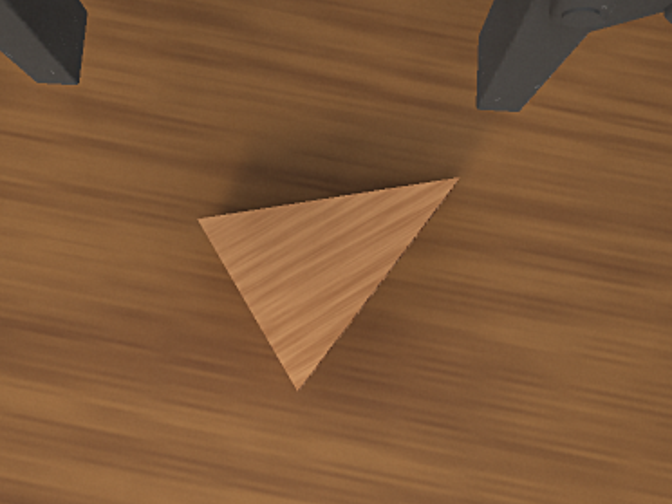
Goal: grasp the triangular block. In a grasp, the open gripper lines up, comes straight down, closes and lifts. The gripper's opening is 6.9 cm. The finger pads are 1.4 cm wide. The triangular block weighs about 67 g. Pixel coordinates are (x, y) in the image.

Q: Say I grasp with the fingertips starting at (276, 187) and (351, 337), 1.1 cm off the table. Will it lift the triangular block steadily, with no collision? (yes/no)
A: yes
